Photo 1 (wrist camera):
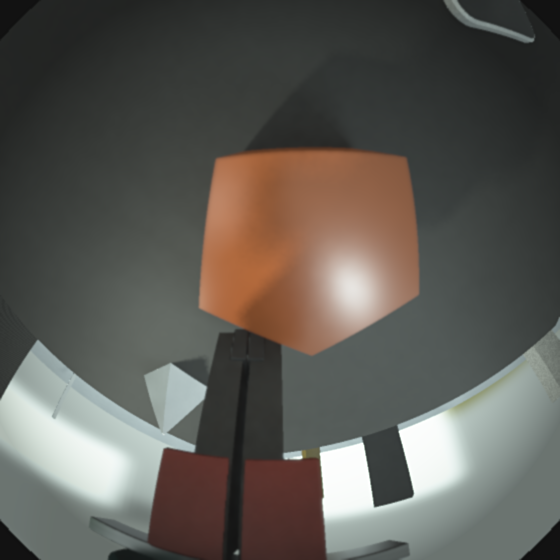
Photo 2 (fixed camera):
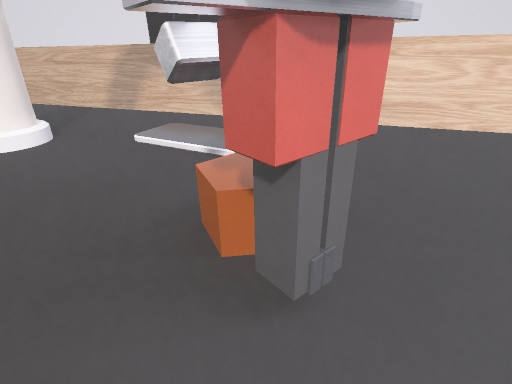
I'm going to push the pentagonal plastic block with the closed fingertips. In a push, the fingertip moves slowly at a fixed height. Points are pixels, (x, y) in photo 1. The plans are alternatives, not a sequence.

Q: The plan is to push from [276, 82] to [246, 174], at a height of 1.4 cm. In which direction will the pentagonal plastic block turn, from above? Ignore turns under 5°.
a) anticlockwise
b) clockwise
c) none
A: a

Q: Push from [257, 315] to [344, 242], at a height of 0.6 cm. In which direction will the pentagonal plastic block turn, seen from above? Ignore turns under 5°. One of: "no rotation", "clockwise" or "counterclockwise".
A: counterclockwise

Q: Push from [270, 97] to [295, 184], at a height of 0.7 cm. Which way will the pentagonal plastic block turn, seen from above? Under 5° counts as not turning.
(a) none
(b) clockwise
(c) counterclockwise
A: a

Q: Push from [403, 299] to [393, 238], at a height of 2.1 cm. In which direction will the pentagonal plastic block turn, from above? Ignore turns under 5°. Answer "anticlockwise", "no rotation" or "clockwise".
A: anticlockwise

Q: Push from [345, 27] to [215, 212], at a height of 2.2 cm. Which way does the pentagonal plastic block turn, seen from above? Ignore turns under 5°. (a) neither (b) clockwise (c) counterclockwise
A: c

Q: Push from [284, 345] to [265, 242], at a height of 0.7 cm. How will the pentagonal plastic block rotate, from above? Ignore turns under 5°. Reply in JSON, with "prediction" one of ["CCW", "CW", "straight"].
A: {"prediction": "CW"}
